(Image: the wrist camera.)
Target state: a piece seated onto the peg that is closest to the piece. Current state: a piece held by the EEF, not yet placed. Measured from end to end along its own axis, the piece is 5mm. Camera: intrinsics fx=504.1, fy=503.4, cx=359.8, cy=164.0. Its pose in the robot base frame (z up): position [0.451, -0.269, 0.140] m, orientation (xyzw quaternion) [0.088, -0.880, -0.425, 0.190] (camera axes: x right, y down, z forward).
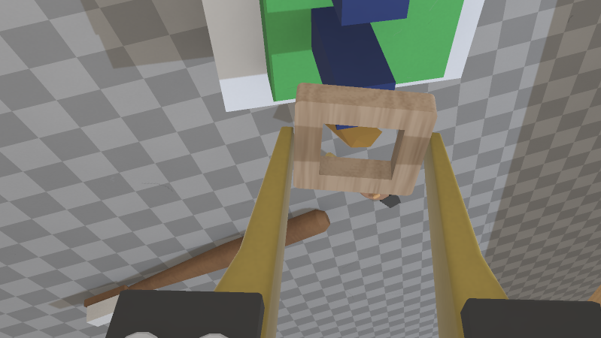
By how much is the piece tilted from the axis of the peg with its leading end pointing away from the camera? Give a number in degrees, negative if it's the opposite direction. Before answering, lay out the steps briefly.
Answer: Leading end at (359, 134)
10 mm back along its center line: (359, 175)
If it were straight, that would be at (374, 176)
The difference has a component of 3.7 px towards the camera
At about 3.07 px/mm, that's 3.7 / 3.07 = 1.2 mm
Its back end leans asin(1.2 / 10) = 7° that way, so its leading end points away from the camera
Answer: 7

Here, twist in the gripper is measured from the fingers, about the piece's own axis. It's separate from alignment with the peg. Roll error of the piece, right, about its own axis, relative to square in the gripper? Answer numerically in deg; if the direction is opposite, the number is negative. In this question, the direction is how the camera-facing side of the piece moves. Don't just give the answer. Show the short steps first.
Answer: Across its leading end, its midline runs from (296, 129) to (421, 139)
Square in the fingers, that would run from (296, 131) to (422, 136)
So it's rolled about 3° right
Answer: 3

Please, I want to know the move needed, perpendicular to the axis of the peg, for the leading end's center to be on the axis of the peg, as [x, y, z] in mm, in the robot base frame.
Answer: [-7.1, 5.8, 0.0]

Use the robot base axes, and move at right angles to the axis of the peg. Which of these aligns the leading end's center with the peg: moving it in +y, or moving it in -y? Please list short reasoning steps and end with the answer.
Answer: Move right ≈ 3.0 mm, along [-0.85, -0.53, 0.00]
Move away from the camera ≈ 8.7 mm, along [-0.53, 0.85, 0.00]
y: 3.0 × -0.53 + 8.7 × 0.85 = 5.8 mm
Answer: +y

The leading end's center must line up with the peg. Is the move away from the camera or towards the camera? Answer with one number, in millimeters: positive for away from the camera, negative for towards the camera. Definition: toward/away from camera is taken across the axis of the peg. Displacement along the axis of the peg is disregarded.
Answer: 8.7

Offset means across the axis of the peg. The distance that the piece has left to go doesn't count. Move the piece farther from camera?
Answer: Yes

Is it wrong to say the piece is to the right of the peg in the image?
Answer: Yes

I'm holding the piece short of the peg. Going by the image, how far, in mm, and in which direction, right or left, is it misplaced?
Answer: 3.0 mm, left

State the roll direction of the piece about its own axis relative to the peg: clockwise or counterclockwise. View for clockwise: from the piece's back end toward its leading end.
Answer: Clockwise

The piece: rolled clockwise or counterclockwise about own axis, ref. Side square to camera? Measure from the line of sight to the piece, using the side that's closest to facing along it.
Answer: Clockwise

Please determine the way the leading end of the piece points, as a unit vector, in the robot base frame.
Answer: [-0.26, -0.02, -0.96]
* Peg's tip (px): (365, 107)
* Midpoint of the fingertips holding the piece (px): (360, 139)
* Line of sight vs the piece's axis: 47°
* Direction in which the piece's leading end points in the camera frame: [0.00, -0.77, 0.64]
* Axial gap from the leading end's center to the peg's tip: 13.3 mm
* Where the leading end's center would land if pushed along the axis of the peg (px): (342, 85)
